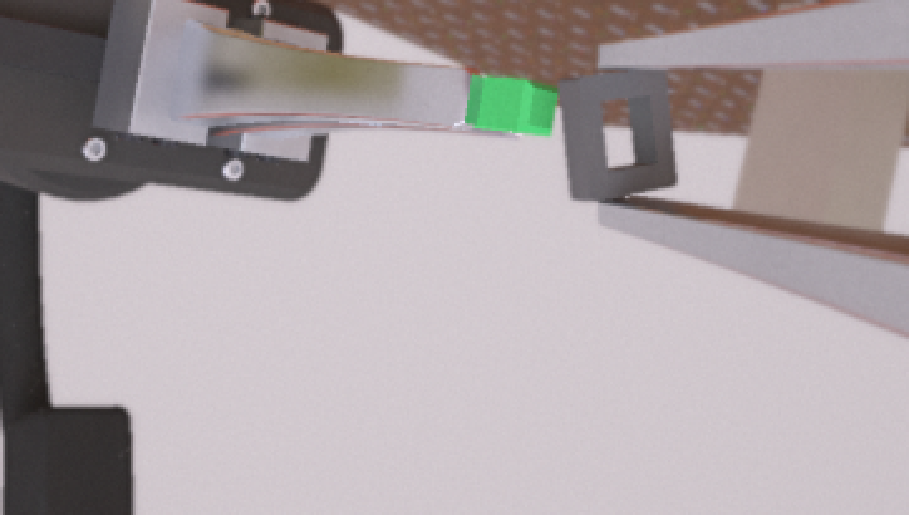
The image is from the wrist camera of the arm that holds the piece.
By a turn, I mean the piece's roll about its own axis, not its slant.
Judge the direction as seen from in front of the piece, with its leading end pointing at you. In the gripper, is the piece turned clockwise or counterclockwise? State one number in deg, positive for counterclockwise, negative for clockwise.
-4
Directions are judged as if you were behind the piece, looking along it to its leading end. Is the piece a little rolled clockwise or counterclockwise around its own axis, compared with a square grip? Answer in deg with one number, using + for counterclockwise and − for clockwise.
+4
